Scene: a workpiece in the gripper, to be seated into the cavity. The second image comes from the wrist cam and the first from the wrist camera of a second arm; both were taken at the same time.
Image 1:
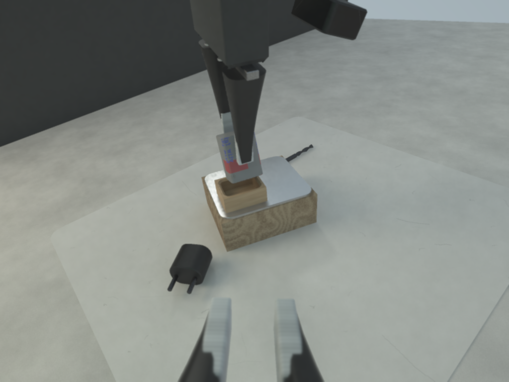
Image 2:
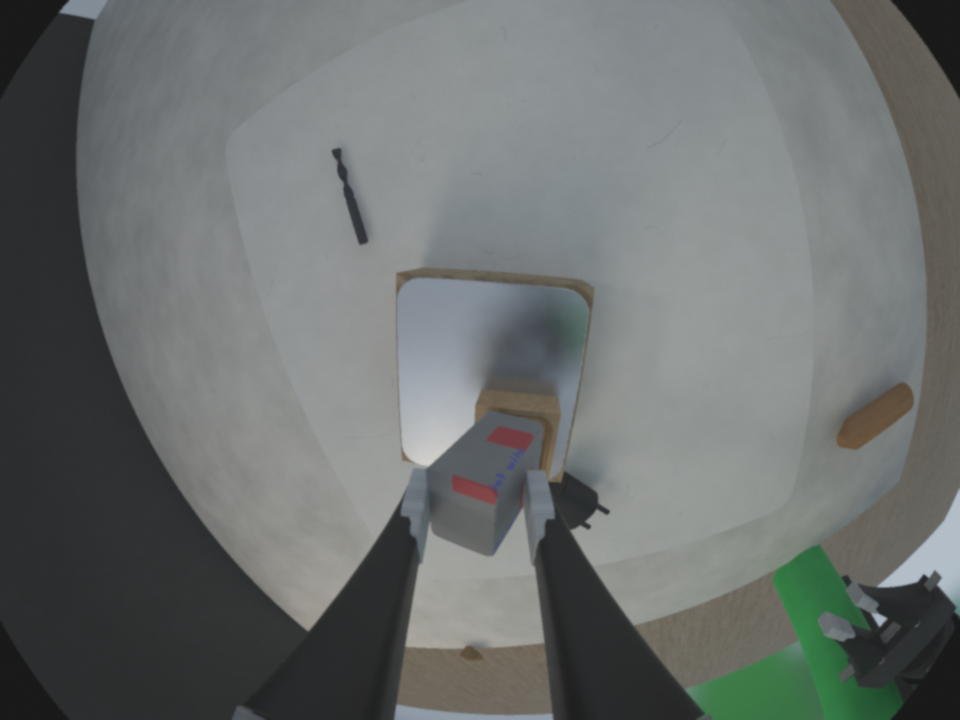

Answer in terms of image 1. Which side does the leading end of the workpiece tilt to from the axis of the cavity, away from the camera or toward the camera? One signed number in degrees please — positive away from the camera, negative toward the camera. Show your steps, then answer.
Leading end at [244, 176]
10 mm back along its center line: [242, 167]
If it were straight, that would be at [243, 168]
The difference has a component of 1.5 px away from the camera
At about 0.52 px/mm, that's 1.5 / 0.52 = 2.9 mm
Its back end leans asin(2.9 / 10) = 17° that way, so its leading end points toward the camera
=> -17
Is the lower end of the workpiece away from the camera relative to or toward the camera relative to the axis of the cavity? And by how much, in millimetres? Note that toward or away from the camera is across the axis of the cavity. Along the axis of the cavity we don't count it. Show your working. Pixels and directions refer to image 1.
Image 1: leading end at [244, 176], cavity at [239, 183]
Image 2: leading end at [512, 449], cavity at [512, 452]
Let g be the gap along the axis, d the offset away from image 1's camera, and s the offset to the right in image 1
s ≈ 6.0 mm
In image 1 it looks 6.5 mm out along the axis: 0.82 g + 0.57 d - 0.01 s = 6.5
In image 2 it looks -0.5 mm across the axis (right is positive): -0.97 d + 0.24 s = -0.5
Solving: g = 6.6 mm, d = 2.0 mm
=> away, 2.0 mm
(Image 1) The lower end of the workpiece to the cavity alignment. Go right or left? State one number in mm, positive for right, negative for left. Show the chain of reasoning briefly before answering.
Leading end at [244, 176], cavity at [239, 183]
Gap along the axis ≈ 6.5 mm
Pushed straight in, it lands at [245, 181]
Its miss has a component of 5.8 px right
Scale that way ≈ 0.96 px/mm
Offset = 5.8 / 0.96 = 6.0 mm
=> -6.0
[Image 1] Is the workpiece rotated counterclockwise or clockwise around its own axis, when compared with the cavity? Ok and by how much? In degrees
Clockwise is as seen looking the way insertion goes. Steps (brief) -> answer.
Across its leading end, its midline runs from [229, 180] to [258, 172]
Matched to the cavity, that would run from [229, 180] to [259, 172]
So it's rolled about 2° counterclockwise
=> counterclockwise, 2 deg
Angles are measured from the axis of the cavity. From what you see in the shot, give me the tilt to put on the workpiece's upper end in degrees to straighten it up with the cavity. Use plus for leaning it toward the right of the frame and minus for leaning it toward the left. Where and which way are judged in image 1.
5°
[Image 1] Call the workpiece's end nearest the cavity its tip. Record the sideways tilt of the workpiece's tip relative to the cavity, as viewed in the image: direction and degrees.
Right, 5°
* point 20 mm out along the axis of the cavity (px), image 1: [237, 167]
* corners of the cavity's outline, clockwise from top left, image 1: [219, 181], [251, 172], [260, 185], [226, 195]
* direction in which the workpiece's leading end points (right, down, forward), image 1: [0.20, 0.92, 0.33]
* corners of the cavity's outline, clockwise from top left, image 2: [484, 414], [549, 422], [538, 486], [479, 479]
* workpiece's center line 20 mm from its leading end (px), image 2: [492, 474]
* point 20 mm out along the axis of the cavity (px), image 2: [509, 479]
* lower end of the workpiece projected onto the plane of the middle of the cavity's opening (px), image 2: [513, 441]
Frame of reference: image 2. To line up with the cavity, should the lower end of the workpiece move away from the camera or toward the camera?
away
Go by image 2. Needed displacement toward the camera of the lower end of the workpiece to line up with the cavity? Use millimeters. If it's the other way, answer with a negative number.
-6.3
